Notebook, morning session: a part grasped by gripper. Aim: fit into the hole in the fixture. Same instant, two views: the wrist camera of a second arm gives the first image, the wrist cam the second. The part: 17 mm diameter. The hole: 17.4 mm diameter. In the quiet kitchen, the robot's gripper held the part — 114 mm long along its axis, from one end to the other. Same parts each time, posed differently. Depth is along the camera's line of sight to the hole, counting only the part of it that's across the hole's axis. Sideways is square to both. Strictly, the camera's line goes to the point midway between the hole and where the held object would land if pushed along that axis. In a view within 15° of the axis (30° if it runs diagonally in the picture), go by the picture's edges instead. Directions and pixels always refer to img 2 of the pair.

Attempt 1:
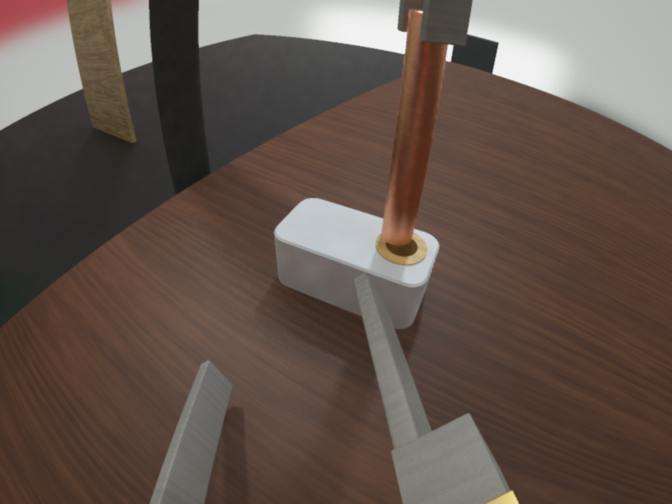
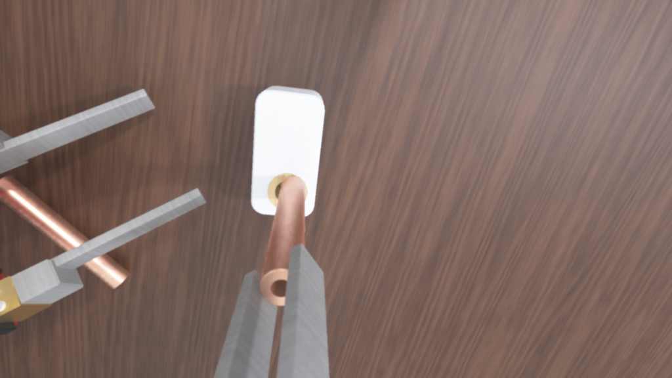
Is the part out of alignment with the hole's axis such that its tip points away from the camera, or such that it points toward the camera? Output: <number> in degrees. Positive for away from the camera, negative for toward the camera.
1
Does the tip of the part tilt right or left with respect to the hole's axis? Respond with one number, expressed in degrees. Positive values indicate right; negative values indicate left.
0
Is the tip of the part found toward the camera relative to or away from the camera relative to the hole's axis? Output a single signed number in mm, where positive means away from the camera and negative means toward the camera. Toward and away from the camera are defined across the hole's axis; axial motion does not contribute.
-5
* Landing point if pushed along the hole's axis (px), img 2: (293, 187)
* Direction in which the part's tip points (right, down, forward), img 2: [-0.07, -0.34, 0.94]

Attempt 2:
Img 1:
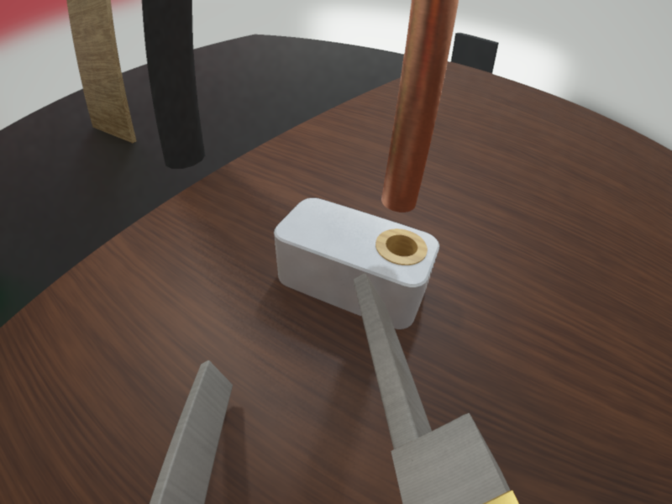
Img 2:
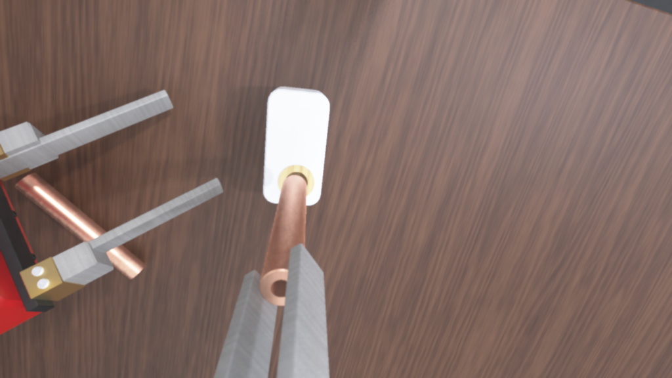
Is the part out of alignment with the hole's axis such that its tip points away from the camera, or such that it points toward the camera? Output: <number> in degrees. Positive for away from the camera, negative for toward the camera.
-2
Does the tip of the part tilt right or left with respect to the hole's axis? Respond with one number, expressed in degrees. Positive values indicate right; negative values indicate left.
2
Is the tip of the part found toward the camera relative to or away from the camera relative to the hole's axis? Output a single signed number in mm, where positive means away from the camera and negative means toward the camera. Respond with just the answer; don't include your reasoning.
-6
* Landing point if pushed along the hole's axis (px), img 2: (295, 175)
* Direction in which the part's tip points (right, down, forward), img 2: [-0.06, -0.35, 0.94]

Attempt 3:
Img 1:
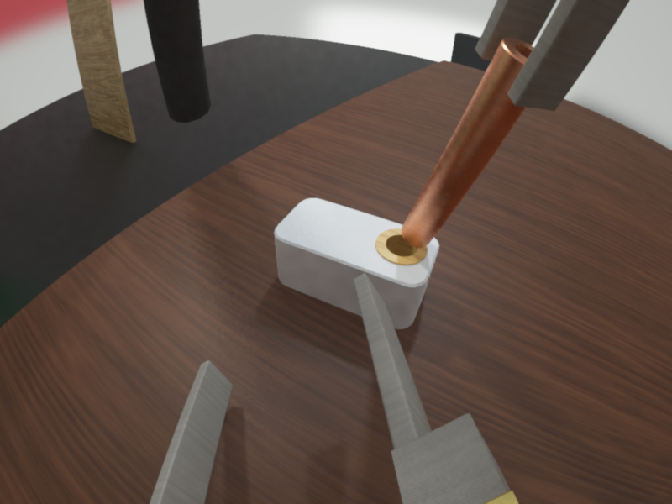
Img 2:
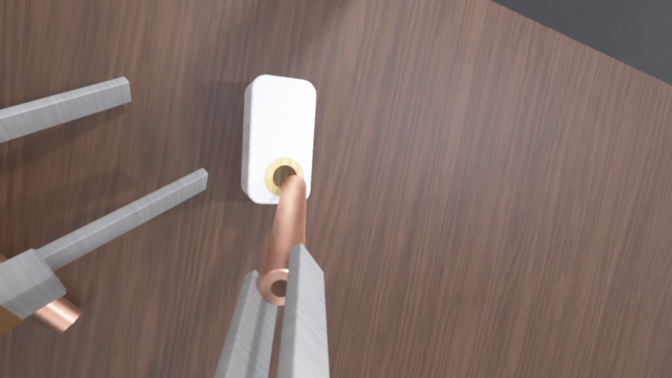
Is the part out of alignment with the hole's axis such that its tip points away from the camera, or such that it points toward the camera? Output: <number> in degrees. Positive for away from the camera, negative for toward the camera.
10
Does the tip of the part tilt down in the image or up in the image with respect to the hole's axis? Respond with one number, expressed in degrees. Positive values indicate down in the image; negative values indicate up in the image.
-19
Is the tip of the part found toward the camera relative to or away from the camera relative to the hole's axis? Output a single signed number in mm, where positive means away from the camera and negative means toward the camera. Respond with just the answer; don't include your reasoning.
7
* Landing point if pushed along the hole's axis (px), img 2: (292, 185)
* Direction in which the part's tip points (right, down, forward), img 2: [-0.06, -0.35, 0.94]

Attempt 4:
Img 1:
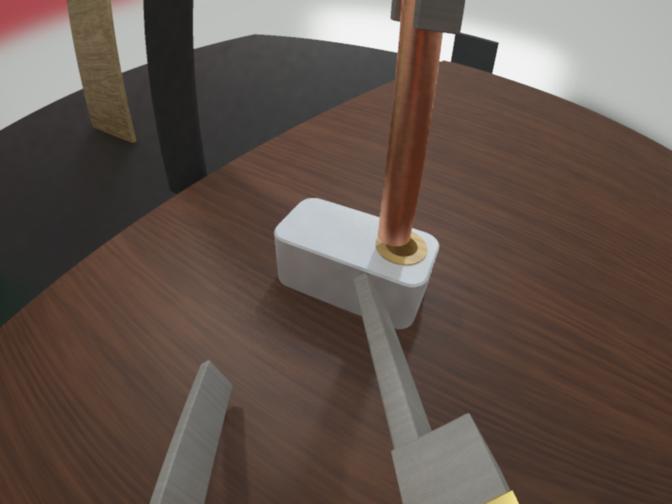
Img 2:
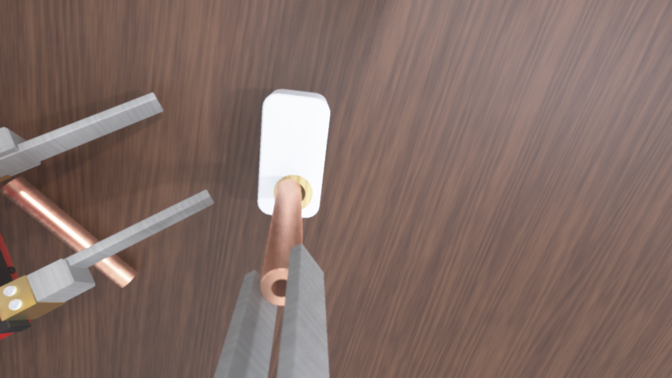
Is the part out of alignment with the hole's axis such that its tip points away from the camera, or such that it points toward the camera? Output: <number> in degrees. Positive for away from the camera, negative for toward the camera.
2
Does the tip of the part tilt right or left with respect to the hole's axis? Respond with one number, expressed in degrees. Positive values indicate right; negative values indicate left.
-2
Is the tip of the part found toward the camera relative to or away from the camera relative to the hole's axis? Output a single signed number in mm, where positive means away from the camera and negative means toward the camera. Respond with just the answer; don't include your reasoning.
-4
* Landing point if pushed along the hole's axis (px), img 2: (289, 187)
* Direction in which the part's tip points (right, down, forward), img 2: [-0.10, -0.32, 0.94]

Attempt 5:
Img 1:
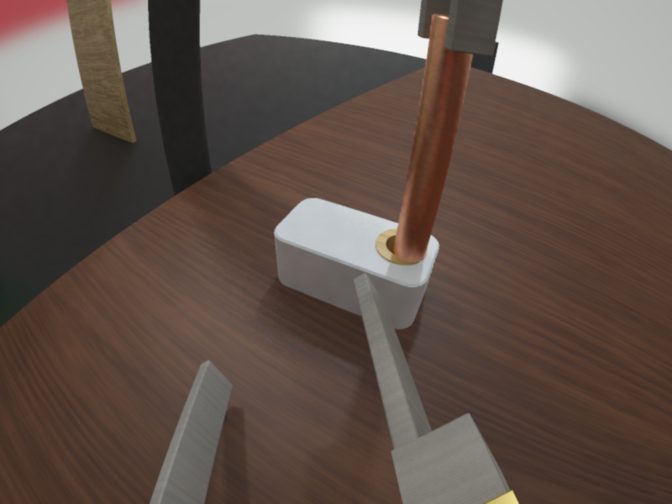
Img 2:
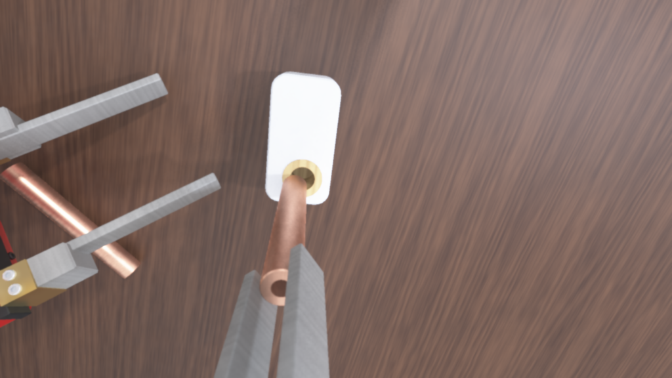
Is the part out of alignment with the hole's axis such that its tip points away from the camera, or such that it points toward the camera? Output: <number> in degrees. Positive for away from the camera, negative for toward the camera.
0
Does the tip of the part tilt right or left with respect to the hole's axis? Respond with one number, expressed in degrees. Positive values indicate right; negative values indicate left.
0
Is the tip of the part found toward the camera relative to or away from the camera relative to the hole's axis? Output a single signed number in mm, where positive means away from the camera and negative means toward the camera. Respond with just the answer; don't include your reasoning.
5
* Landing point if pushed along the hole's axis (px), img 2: (294, 185)
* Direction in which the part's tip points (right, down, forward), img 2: [-0.06, -0.35, 0.94]

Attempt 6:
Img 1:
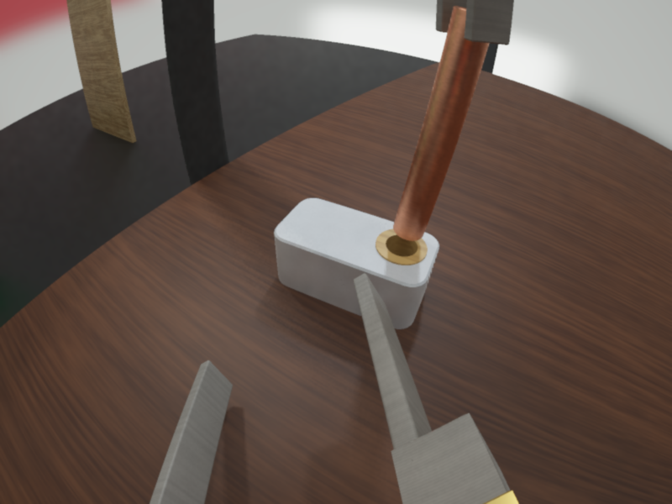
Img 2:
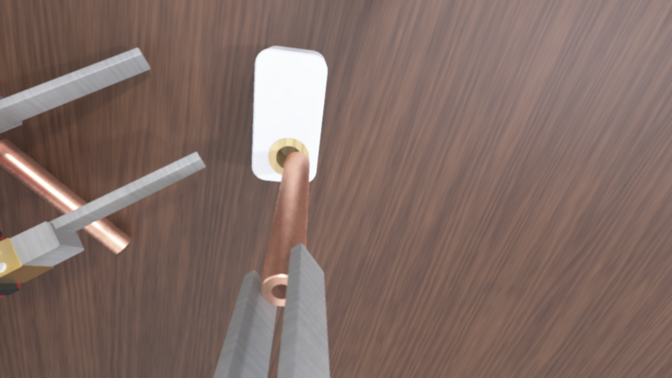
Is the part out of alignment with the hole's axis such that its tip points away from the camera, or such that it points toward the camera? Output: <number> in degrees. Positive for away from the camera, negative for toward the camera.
-5
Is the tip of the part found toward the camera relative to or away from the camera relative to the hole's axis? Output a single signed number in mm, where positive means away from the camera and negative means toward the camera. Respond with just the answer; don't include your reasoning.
0
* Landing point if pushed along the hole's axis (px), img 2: (297, 159)
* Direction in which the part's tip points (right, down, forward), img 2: [-0.04, -0.50, 0.87]
